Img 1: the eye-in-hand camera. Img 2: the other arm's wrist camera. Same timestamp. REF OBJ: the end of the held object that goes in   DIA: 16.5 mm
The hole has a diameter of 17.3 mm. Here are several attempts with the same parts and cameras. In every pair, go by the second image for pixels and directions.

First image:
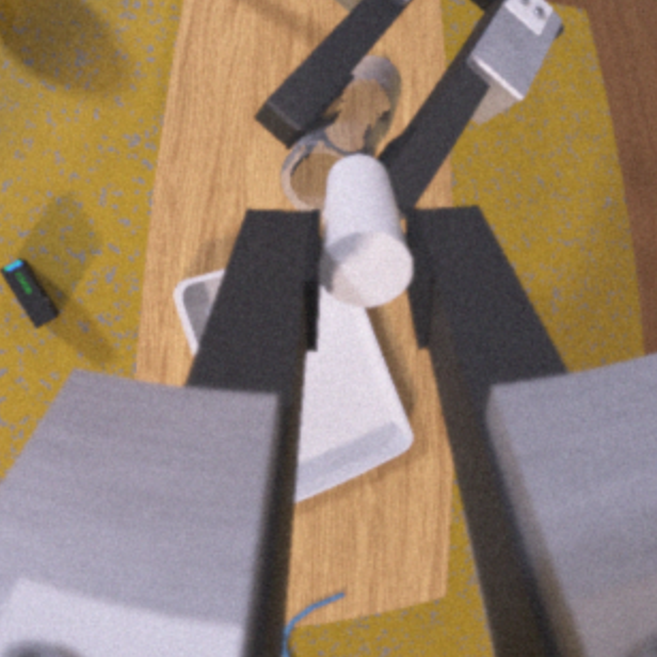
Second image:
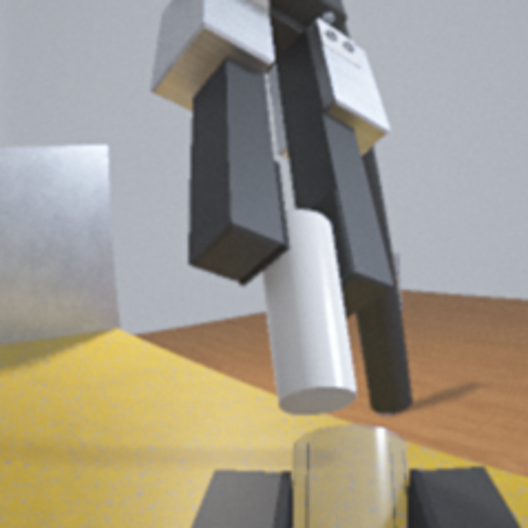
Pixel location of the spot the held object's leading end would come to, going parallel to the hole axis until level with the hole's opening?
(317, 428)

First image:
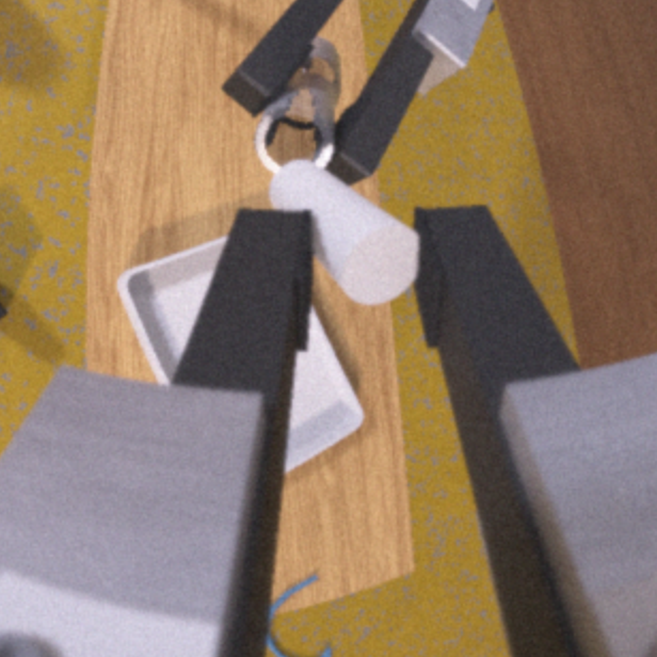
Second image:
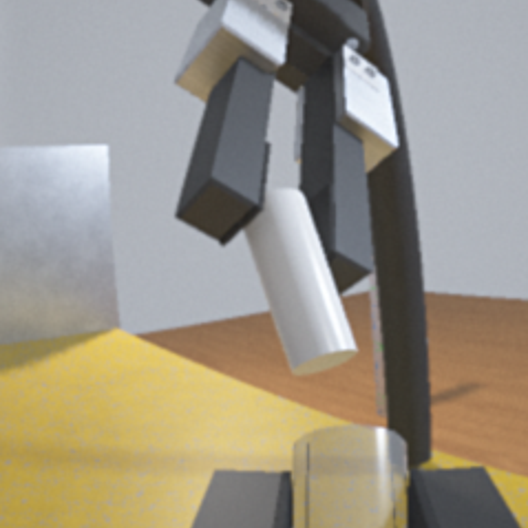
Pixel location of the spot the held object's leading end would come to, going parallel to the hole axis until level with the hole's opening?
(324, 450)

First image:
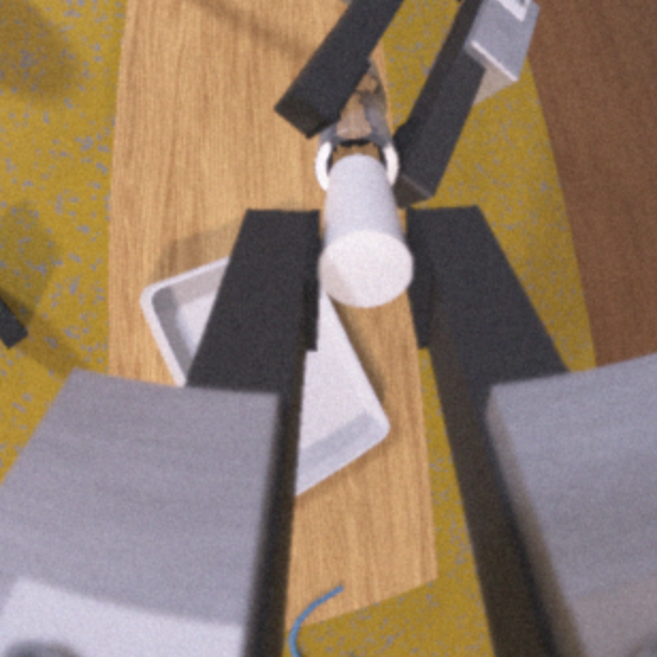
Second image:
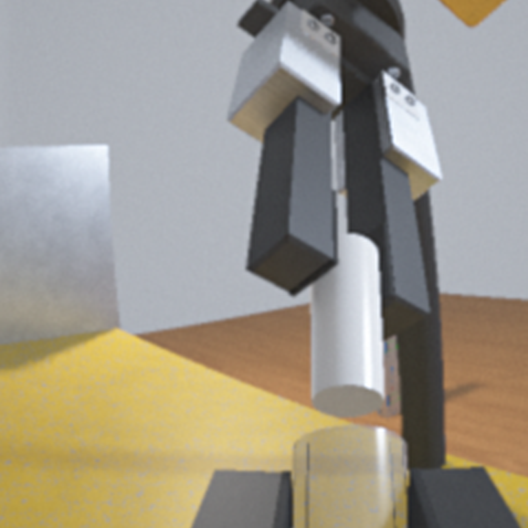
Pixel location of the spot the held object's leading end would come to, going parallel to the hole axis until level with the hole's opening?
(349, 447)

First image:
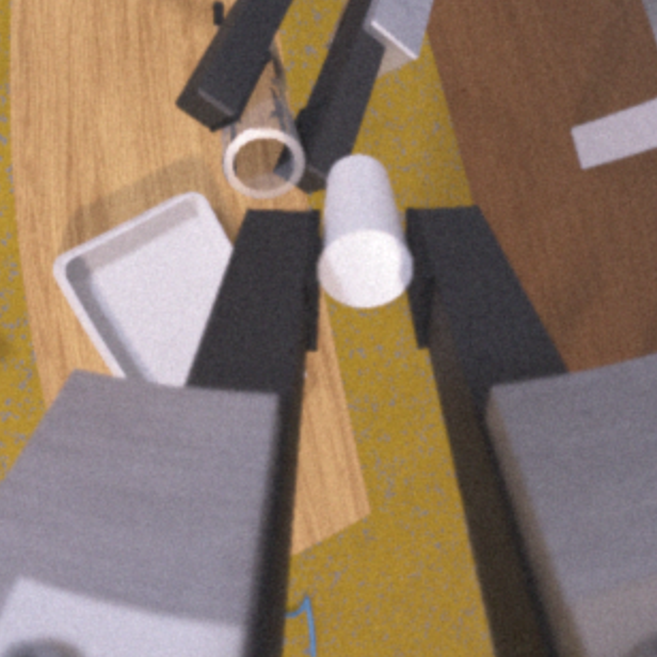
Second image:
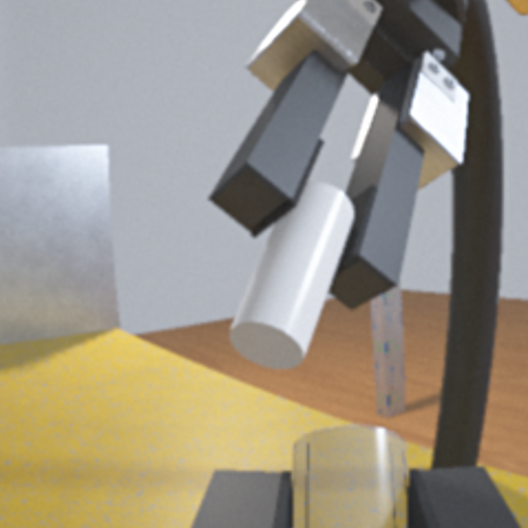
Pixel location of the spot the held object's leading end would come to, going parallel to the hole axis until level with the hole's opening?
(261, 413)

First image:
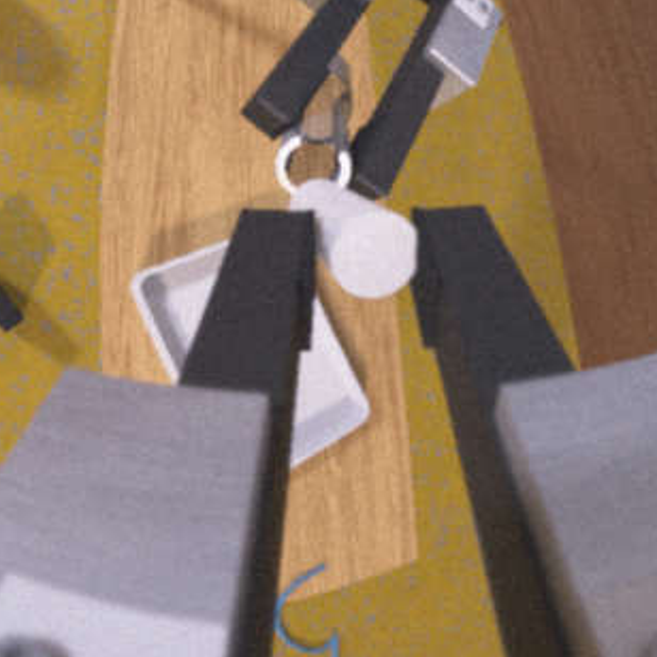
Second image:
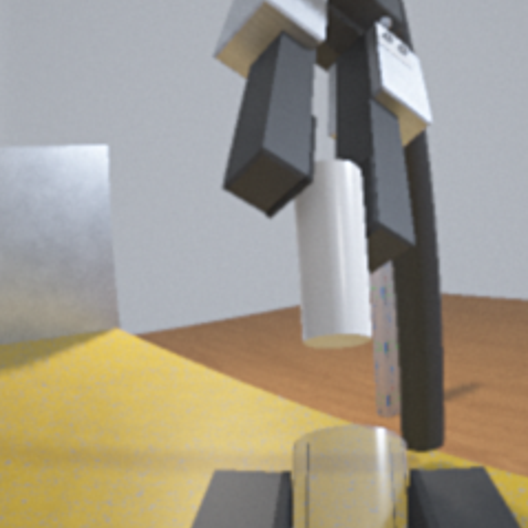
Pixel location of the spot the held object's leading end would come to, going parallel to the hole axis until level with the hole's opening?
(339, 444)

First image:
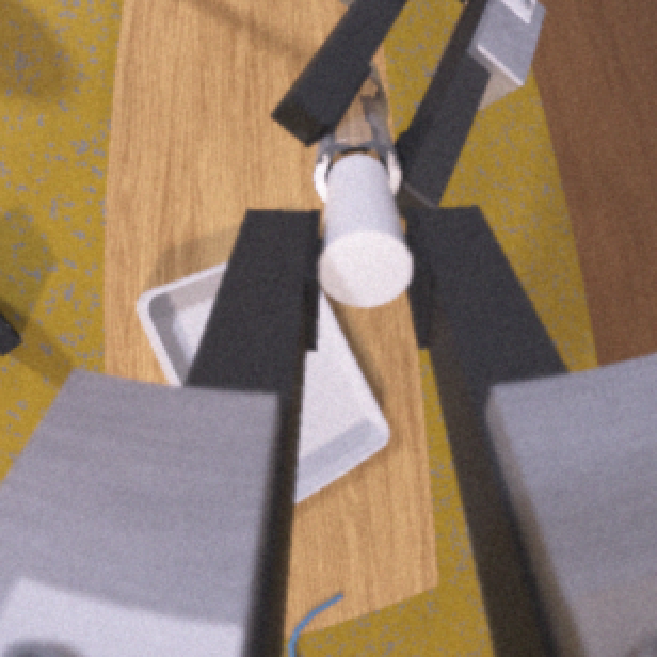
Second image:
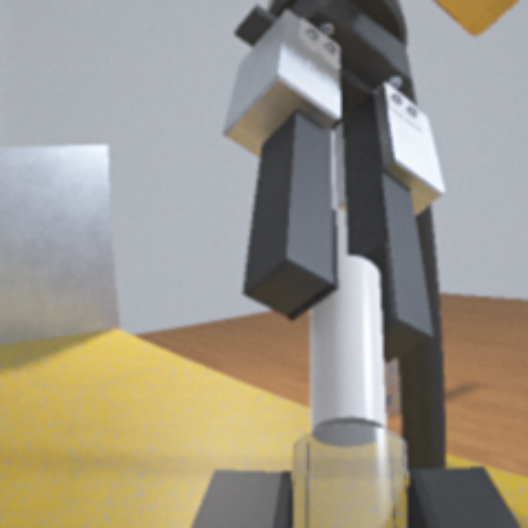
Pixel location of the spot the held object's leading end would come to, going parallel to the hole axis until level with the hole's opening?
(348, 447)
